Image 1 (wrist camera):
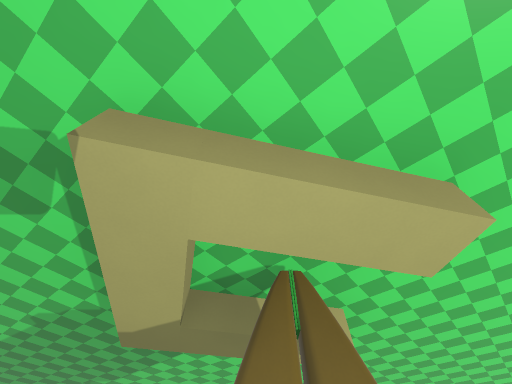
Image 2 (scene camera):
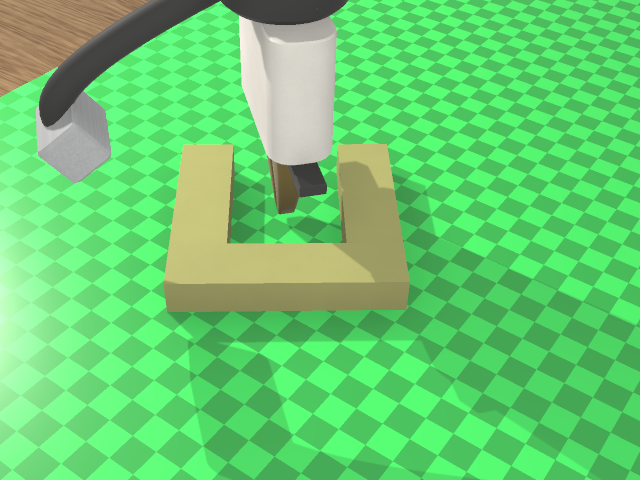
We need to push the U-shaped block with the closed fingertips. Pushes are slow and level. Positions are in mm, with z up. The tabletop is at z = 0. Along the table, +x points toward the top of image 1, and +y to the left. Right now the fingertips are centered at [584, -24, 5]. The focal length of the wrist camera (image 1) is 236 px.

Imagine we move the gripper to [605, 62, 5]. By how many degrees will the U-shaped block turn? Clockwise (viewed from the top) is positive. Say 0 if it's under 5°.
0

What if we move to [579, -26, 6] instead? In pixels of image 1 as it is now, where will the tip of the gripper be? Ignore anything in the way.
[292, 282]

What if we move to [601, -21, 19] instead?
[290, 281]

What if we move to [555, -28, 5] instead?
[293, 309]

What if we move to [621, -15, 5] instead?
[272, 210]
